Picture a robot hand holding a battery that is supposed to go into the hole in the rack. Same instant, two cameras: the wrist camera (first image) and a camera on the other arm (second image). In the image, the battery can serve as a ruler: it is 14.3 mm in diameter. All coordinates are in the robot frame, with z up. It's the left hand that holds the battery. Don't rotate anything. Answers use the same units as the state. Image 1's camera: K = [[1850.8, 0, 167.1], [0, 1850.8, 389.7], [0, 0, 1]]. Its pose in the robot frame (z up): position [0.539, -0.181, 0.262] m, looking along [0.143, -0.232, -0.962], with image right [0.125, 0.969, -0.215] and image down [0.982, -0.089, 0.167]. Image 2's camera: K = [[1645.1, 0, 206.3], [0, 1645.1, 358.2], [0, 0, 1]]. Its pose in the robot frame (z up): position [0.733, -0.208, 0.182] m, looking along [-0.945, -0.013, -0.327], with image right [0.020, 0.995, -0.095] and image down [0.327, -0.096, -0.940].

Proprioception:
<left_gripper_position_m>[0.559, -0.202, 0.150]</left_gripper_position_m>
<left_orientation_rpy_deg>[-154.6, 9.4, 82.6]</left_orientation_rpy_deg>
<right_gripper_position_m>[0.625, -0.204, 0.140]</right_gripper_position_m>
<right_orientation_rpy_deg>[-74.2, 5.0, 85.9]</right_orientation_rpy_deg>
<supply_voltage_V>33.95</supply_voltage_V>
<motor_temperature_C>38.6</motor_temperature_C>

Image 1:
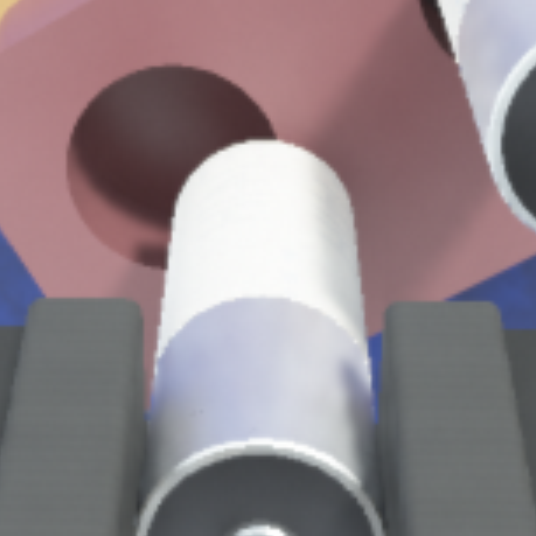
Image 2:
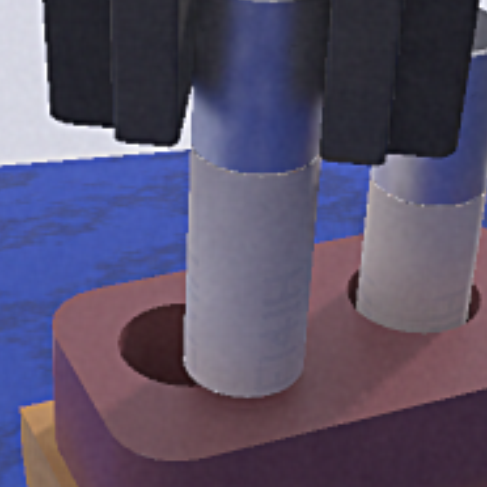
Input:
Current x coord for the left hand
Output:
0.559 m
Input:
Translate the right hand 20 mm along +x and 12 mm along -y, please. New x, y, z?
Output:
[0.645, -0.216, 0.140]
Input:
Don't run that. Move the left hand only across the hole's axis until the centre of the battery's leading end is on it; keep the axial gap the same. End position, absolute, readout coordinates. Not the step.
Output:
[0.554, -0.208, 0.152]
